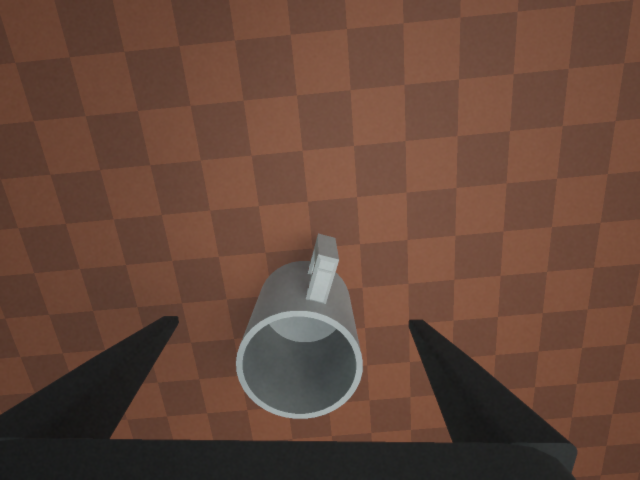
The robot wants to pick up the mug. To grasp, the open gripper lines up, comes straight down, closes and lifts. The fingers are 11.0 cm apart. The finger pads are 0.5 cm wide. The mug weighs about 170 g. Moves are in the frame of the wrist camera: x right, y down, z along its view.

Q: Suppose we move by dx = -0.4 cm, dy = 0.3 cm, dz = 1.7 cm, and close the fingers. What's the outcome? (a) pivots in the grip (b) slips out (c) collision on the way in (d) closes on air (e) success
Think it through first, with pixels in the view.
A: Open fingertips: (185, 317) and (393, 320)
Their height above the table: 8.0 cm
Way in: clear.
Between the pads: nothing. They close 0.2 cm short of it.
Answer: d
